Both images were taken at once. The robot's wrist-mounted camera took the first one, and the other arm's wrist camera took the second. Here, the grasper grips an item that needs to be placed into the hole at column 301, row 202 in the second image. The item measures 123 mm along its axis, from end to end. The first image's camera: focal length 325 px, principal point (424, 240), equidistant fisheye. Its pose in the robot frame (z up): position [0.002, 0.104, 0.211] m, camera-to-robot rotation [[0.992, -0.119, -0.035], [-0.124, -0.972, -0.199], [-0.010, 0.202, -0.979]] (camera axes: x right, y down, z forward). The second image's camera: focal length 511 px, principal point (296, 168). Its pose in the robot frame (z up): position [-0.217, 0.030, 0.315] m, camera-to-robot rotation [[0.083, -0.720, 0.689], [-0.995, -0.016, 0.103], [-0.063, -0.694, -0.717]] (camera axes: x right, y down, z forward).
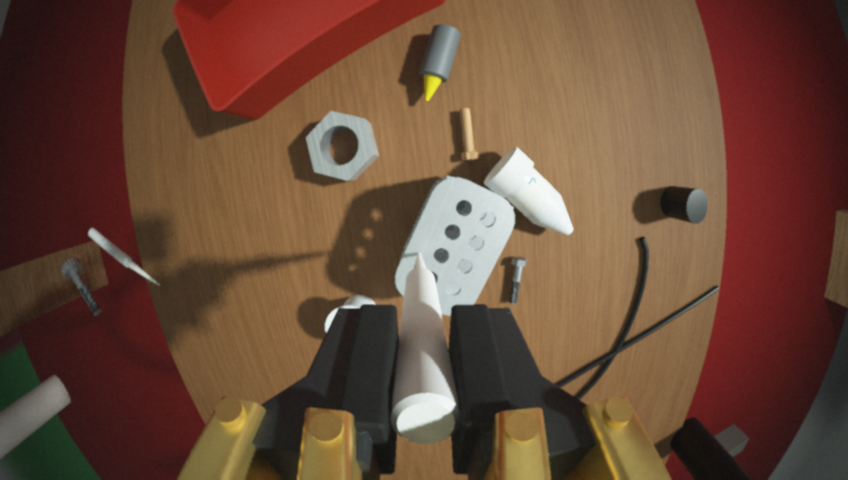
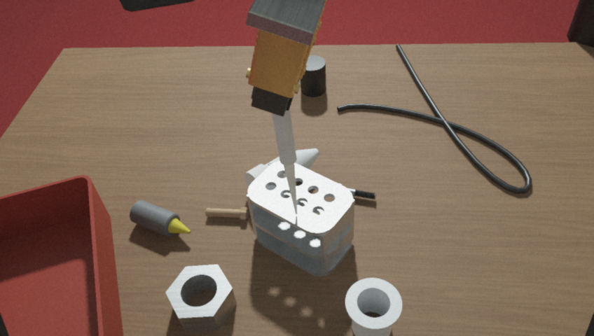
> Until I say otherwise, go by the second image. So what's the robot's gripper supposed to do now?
Tilt the item's rear end 2 degrees toward the camera, pivoting on its tip. Shift the item 4.3 mm right and 10.5 mm away from the camera. Then slide it straight in.
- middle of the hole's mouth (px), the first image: (441, 255)
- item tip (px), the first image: (419, 254)
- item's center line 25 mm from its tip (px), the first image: (419, 265)
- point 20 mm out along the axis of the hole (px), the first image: (443, 267)
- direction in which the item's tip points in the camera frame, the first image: [-0.02, -0.16, 0.99]
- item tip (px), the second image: (296, 213)
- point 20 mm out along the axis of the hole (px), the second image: (300, 182)
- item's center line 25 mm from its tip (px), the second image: (292, 187)
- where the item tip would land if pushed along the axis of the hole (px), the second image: (296, 214)
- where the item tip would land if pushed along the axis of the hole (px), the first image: (419, 253)
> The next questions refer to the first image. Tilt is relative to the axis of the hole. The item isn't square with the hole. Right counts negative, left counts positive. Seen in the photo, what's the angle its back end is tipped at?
-2°
